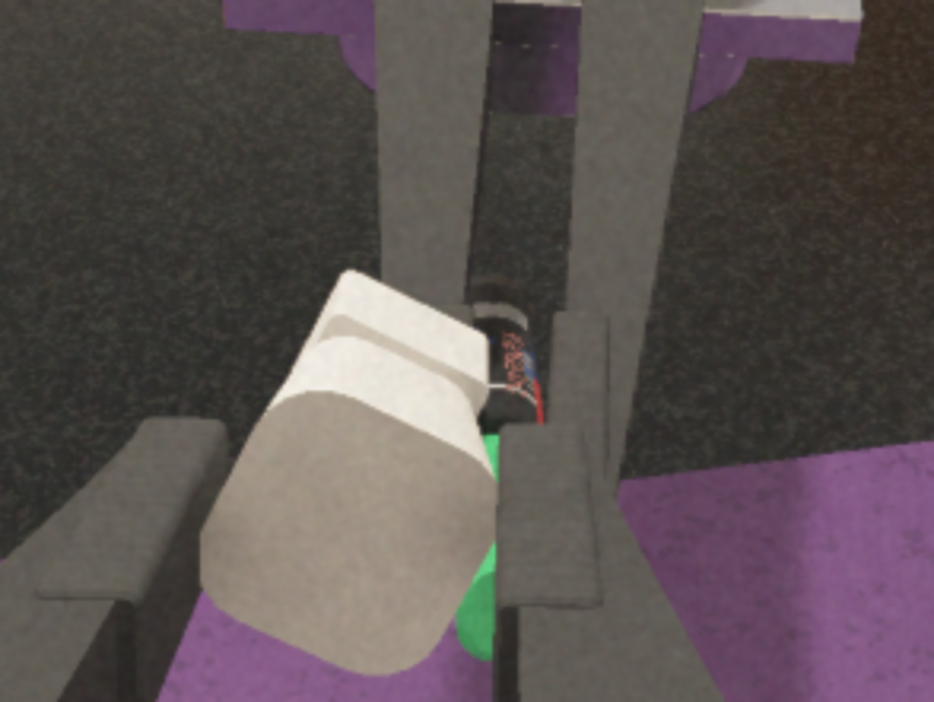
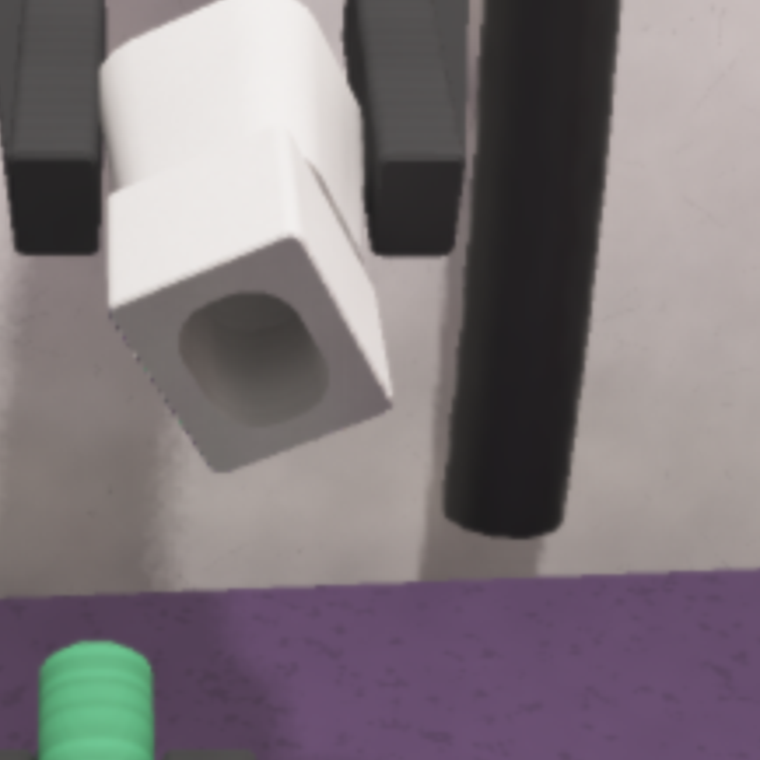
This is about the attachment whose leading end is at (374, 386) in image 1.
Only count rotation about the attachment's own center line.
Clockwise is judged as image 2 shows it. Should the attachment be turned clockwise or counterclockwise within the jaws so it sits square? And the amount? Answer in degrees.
26.5° clockwise
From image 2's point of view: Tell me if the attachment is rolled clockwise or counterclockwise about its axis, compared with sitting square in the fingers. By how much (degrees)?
26.5° counterclockwise
